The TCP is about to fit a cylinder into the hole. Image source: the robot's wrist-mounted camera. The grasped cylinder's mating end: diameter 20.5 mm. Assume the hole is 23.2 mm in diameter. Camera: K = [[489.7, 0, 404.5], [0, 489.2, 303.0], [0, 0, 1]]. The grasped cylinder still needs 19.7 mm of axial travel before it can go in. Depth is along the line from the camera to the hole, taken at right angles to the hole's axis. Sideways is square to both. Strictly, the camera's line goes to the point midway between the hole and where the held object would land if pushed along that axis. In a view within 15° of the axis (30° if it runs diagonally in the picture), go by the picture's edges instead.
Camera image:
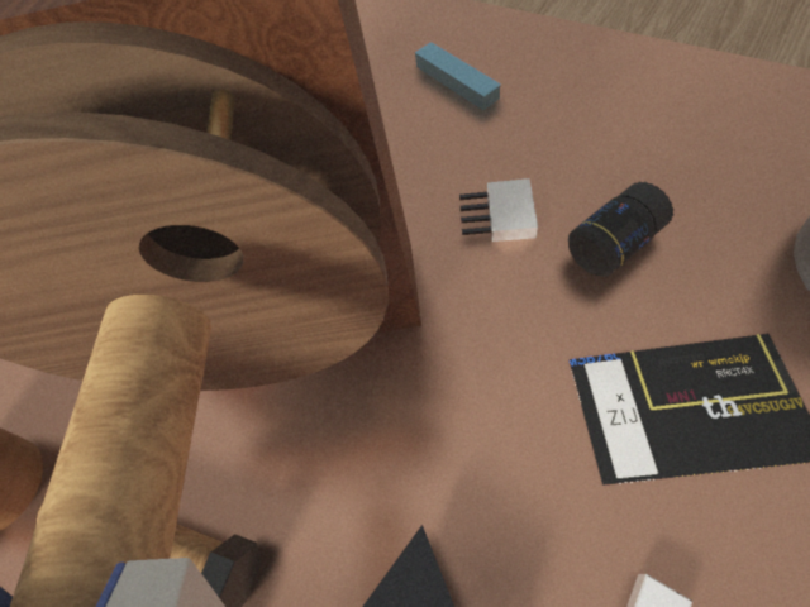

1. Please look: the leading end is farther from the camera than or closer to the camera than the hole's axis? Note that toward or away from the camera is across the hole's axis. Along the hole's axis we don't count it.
closer

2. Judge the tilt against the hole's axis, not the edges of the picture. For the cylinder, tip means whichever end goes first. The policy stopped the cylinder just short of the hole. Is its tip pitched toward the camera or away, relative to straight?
Its tip is pitched away from the camera.

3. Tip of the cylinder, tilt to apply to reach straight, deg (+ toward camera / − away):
2°

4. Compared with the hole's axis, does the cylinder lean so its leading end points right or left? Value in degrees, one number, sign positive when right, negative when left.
3

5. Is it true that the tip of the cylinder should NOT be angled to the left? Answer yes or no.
no
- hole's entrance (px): [193, 255]
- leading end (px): [160, 321]
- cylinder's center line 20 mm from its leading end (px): [138, 411]
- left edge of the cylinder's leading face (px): [105, 312]
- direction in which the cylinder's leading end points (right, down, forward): [-0.06, -0.83, 0.55]
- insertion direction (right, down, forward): [-0.10, -0.86, 0.50]
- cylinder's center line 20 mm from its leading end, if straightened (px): [145, 412]
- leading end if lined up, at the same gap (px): [182, 328]
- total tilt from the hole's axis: 4°
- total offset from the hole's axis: 5.0 mm
